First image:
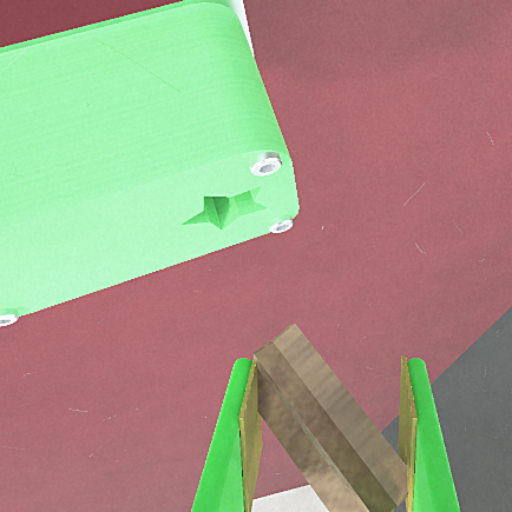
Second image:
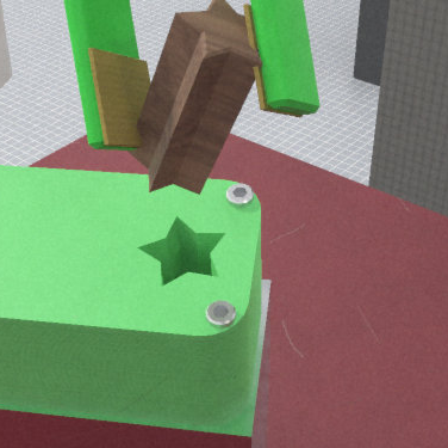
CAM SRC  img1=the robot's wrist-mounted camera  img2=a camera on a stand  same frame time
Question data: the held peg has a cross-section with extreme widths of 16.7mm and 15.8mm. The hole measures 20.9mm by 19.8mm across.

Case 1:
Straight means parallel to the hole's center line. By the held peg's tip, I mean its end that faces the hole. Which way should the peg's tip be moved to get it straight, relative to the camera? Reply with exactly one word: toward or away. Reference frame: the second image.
toward

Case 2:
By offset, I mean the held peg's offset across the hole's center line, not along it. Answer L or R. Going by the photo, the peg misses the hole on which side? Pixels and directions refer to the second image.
L

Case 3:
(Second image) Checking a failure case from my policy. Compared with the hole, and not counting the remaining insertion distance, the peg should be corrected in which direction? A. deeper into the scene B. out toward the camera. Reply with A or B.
A

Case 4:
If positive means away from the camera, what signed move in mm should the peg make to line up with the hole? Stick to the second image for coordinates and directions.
+3.4 mm

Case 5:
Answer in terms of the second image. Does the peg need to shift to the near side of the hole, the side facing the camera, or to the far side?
far

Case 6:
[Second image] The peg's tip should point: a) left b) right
b
